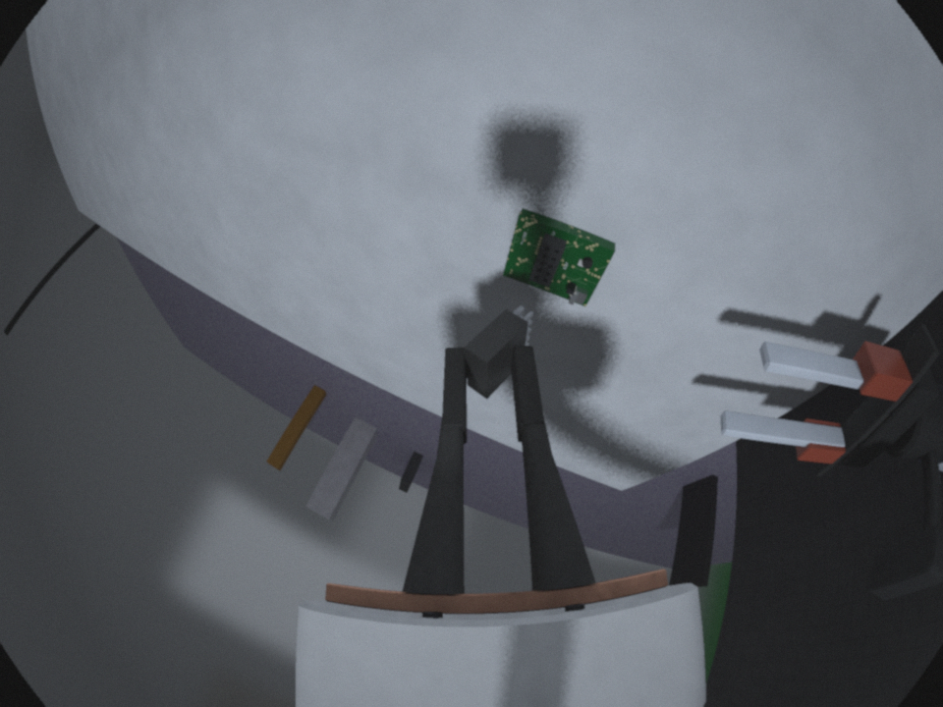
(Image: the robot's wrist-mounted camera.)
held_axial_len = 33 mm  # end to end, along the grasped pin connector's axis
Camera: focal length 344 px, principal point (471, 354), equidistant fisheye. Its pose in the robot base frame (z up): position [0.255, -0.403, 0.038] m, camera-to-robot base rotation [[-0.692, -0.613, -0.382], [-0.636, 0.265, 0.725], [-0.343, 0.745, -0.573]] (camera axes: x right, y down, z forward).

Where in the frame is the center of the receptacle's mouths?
(546, 265)

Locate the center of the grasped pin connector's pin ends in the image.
(525, 326)

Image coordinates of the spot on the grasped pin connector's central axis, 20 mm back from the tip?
(497, 354)

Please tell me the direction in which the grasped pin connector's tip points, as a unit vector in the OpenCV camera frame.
[0.65, -0.62, 0.44]

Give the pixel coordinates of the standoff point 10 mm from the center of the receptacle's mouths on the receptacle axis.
(542, 276)

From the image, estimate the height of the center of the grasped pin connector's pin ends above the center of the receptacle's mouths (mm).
42.7

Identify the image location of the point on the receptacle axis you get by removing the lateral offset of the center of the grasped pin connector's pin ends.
(527, 321)

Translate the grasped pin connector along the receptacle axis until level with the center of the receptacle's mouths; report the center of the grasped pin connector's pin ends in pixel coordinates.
(544, 270)

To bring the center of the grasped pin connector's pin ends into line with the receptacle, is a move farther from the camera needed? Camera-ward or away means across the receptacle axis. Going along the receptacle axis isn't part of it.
No

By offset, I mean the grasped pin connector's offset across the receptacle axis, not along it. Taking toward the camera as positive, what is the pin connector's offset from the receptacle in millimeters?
-3.7 mm

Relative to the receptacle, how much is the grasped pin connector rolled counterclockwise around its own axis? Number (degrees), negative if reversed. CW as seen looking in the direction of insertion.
10

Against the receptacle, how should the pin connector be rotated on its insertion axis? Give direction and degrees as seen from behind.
Clockwise 10°

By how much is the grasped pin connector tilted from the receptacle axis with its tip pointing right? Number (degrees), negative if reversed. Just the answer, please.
20

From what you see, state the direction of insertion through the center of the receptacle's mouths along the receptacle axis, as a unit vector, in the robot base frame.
[0.00, 0.00, -1.00]

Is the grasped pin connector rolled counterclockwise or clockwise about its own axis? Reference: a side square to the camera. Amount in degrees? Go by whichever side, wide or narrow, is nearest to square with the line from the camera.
24 degrees counterclockwise

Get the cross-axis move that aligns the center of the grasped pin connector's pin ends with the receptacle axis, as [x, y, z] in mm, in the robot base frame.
[2.1, -3.0, 0.0]

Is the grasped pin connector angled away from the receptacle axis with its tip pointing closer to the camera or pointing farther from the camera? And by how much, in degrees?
4 degrees closer

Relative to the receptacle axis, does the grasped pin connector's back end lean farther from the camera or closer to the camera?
Farther

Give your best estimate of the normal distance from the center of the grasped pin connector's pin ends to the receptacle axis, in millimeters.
3.7
